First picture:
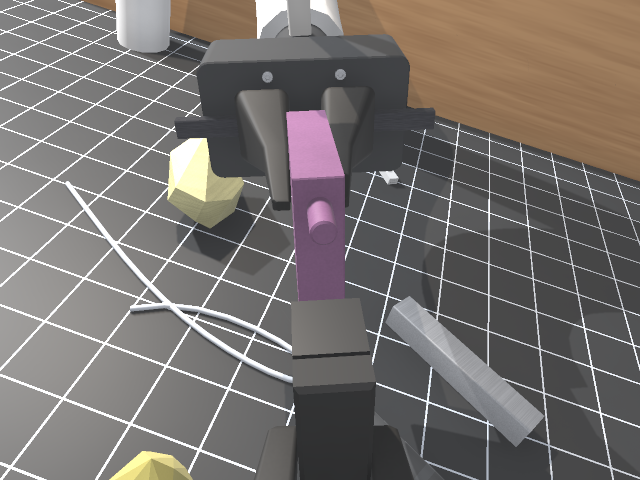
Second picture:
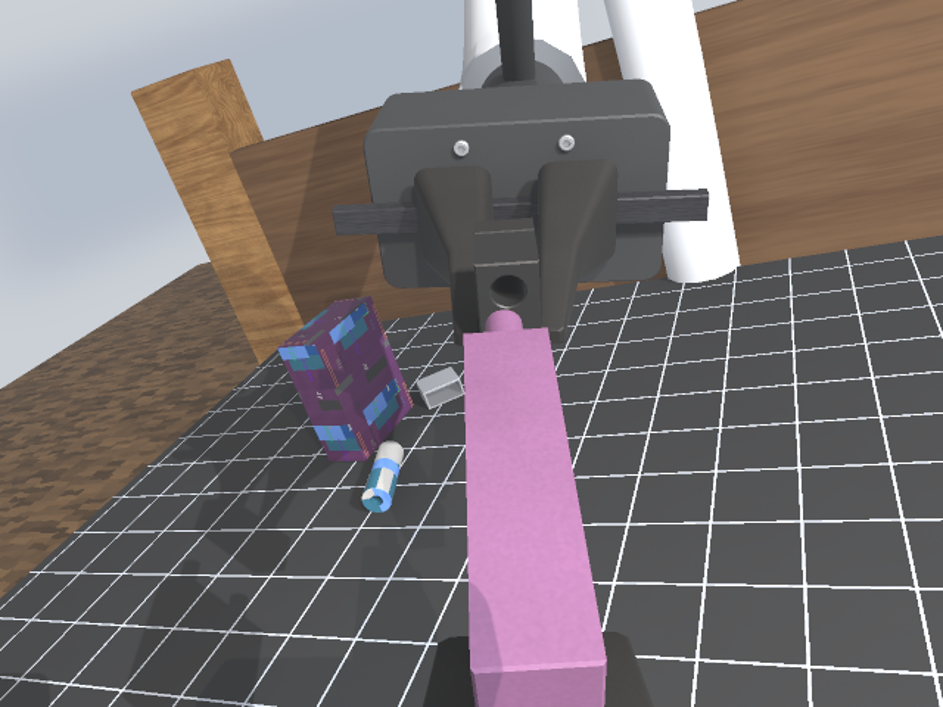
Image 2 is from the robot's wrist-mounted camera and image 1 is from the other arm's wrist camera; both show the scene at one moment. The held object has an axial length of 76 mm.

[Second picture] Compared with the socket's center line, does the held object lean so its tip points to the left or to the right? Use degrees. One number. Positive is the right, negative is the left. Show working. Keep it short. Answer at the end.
Tip at [508, 401]
50 mm back along its center line: [527, 611]
If it were straight, that would be at [520, 603]
The difference has a component of 6.9 px to the right
At about 6.54 px/mm, that's 6.9 / 6.54 = 1.1 mm
Its back end leans asin(1.1 / 50) = 1° that way, so its tip points to the left
Answer: -1
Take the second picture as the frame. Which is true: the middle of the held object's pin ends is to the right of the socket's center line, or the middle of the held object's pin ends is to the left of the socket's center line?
left
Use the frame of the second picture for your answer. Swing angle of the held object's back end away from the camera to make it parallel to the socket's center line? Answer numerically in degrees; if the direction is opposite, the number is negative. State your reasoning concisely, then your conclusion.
Tip at [508, 401]
50 mm back along its center line: [527, 611]
If it were straight, that would be at [520, 603]
The difference has a component of 8.6 px further from the camera
At about 4.15 px/mm, that's 8.6 / 4.15 = 2.1 mm
Its back end leans asin(2.1 / 50) = 2° that way, so its tip points nearer to the camera
Answer: -2
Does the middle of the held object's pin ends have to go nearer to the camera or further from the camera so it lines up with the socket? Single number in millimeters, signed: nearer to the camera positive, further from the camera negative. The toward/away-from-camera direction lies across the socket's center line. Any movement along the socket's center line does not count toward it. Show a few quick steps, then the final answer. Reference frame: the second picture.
The second picture: tip at [508, 401], socket at [512, 363]
The first picture: tip at [325, 297], socket at [327, 385]
Let g be the gap along the axis, d the offset away from the second picture's camera, and s the offset to the right in the second picture
s ≈ -1.4 mm
In the second picture it looks 7.9 mm out along the axis: 0.57 g + 0.82 d + 0.01 s = 7.9
In the first picture it looks 22.9 mm out along the axis: 0.76 g - 0.65 d + 0.03 s = 22.9
Solving: g = 24.1 mm, d = -7.1 mm
Answer: -7.1
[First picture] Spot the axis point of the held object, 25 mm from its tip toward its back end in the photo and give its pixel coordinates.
[318, 248]
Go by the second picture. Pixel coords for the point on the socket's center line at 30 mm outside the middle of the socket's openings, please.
[518, 446]
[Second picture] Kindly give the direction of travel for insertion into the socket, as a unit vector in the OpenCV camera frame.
[0.00, -0.56, 0.83]
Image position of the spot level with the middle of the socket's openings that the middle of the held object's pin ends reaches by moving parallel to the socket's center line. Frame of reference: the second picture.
[504, 338]
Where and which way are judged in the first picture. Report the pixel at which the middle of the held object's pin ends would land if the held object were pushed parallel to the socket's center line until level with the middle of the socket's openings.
[332, 363]
